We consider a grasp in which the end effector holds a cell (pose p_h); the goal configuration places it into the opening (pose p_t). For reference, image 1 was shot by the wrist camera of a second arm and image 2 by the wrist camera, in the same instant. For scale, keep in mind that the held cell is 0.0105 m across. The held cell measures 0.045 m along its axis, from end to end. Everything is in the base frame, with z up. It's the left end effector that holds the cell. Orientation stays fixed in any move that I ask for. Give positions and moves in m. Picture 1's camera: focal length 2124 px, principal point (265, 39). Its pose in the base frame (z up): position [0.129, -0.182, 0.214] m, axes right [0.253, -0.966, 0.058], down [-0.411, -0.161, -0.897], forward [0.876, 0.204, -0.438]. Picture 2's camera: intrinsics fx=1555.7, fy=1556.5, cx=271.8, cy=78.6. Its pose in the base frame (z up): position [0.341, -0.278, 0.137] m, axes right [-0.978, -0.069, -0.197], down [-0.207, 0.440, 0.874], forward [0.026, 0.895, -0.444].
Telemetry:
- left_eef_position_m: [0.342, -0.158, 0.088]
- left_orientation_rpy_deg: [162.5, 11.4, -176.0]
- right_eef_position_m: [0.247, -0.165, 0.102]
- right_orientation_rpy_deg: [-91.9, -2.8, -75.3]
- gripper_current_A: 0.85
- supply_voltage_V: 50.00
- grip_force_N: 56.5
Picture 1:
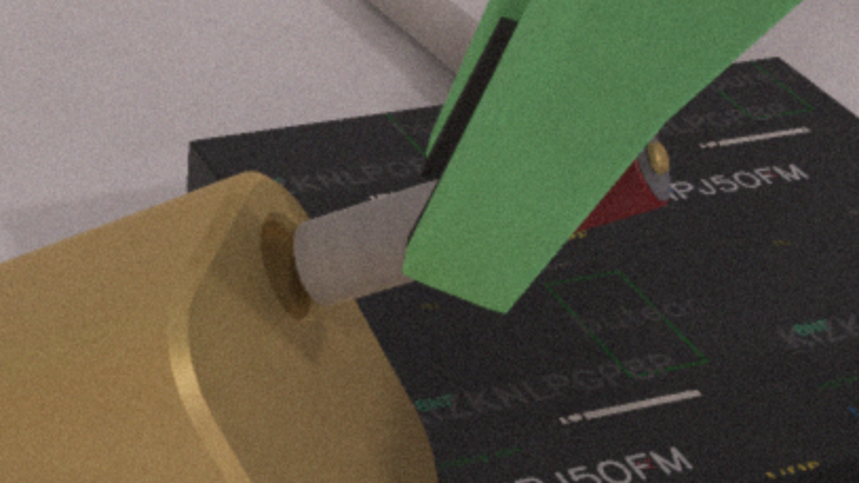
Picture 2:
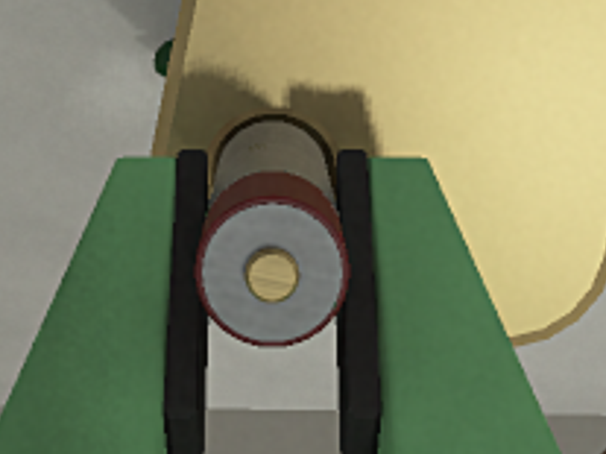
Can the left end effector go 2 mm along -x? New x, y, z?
[0.340, -0.158, 0.088]

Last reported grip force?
56.5 N
